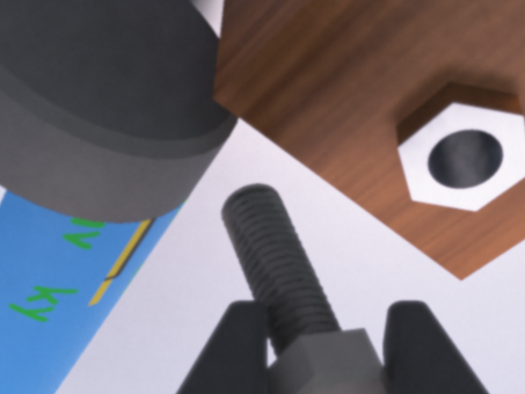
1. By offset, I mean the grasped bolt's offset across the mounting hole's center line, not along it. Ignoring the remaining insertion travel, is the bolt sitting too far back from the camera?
Yes.
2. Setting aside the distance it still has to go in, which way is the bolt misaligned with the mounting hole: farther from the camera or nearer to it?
Farther
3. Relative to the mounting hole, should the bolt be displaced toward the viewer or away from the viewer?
Toward the viewer
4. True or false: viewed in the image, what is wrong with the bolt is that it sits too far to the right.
False
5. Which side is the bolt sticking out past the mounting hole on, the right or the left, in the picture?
left
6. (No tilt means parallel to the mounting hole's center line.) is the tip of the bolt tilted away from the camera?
no
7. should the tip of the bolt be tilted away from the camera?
yes
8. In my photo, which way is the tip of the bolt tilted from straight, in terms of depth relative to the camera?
Toward the camera
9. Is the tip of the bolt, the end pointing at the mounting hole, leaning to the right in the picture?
No
